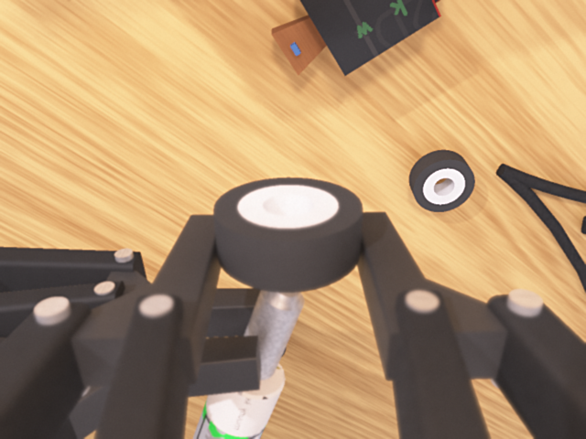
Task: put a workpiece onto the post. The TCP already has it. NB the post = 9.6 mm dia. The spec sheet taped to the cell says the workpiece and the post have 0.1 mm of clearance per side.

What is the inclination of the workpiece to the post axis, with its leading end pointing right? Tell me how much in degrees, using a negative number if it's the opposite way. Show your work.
Leading end at (288, 253)
10 mm back along its center line: (288, 209)
If it were straight, that would be at (305, 212)
The difference has a component of 16.8 px left
At about 5.18 px/mm, that's 16.8 / 5.18 = 3.2 mm
Its rear end leans asin(3.2 / 10) = 19° that way, so its leading end points right
Answer: 19
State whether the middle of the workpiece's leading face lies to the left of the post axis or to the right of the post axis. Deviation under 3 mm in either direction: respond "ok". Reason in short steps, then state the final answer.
Leading end at (288, 253), post at (286, 288)
Gap along the axis ≈ 8.3 mm
Pushed straight on, it lands at (276, 285)
Its miss has a component of 9.8 px left
Scale that way ≈ 4.76 px/mm
Offset = 9.8 / 4.76 = 2.1 mm
Answer: ok
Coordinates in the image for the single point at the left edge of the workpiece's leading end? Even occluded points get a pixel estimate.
(222, 247)
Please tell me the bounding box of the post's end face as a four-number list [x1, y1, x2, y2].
[273, 279, 298, 297]
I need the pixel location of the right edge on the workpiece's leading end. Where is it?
(359, 260)
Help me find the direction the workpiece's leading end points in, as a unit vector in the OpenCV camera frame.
[0.01, 0.89, 0.45]
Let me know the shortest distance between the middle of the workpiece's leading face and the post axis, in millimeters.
2.1
